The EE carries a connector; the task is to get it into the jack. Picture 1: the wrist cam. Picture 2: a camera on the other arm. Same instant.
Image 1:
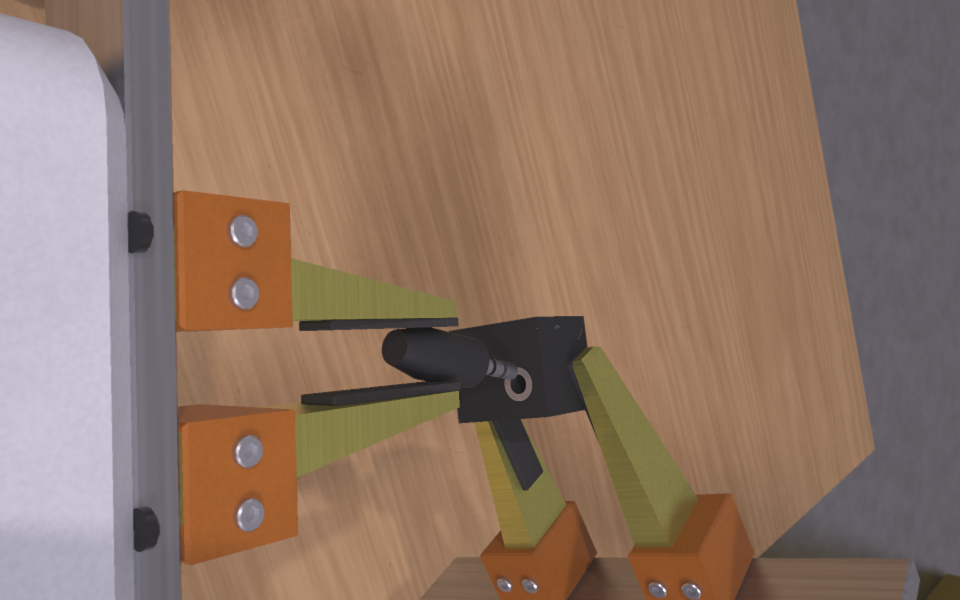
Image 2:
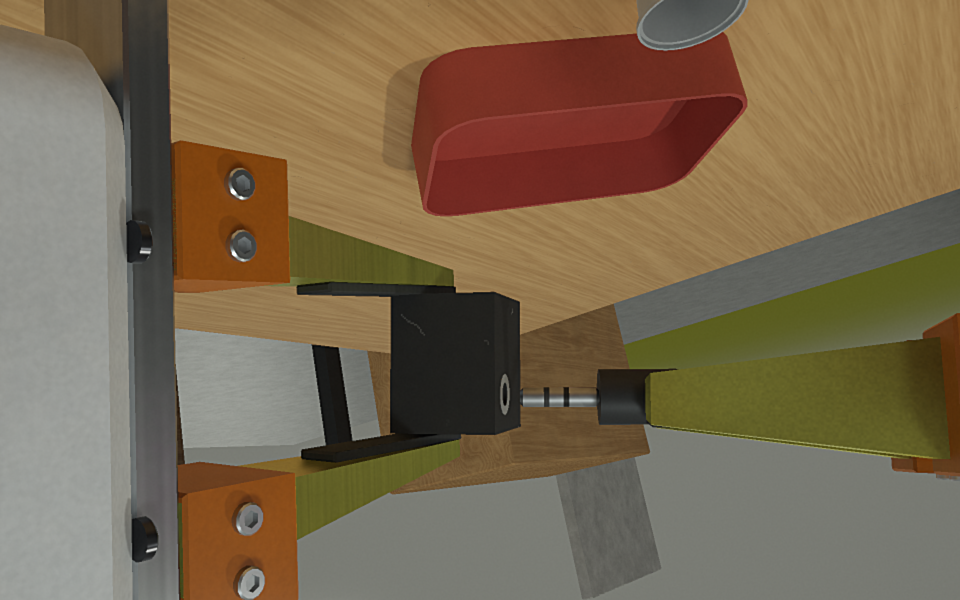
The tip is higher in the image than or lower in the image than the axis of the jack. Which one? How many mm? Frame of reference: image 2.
lower, 0.5 mm
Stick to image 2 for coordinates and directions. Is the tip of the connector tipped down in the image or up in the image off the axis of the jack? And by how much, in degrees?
0°
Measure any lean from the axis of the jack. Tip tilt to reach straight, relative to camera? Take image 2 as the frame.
11° away from the camera.
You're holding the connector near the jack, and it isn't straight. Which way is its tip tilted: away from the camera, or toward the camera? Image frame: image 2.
toward
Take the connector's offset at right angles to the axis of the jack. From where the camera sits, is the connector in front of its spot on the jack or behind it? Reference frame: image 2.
behind
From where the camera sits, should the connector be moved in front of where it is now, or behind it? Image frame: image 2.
in front
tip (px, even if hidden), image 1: (512, 371)
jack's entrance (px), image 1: (518, 384)
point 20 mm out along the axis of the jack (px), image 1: (457, 392)
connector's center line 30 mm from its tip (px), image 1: (412, 351)
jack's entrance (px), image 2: (504, 394)
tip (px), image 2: (520, 397)
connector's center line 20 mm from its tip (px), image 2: (632, 396)
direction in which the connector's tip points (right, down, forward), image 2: [-1.00, 0.01, 0.07]
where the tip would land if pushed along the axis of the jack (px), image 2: (508, 397)
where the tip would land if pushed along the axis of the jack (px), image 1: (519, 371)
